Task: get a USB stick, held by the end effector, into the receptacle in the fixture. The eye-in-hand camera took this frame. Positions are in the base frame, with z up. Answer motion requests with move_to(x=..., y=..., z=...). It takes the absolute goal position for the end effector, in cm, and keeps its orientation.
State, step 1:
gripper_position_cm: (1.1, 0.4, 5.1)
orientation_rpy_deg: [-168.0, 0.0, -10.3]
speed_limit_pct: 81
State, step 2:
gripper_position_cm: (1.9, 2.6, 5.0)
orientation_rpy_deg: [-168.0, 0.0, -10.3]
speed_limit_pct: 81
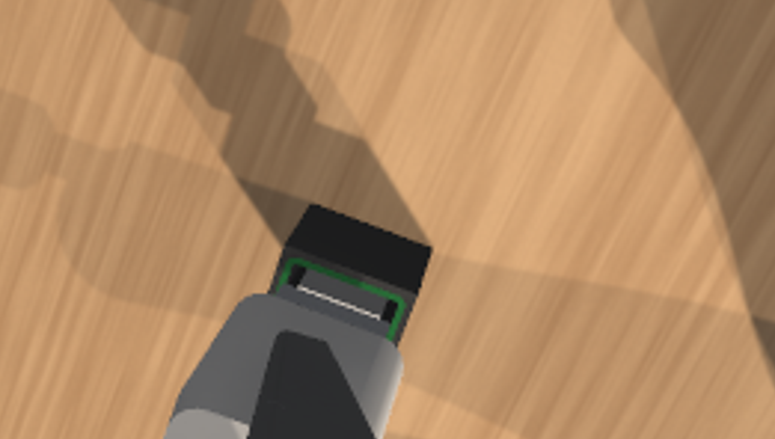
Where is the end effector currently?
(1.9, 2.6, 5.0)

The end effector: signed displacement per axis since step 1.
(0.8, 2.2, -0.1)

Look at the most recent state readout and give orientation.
[-168.0, 0.0, -10.3]
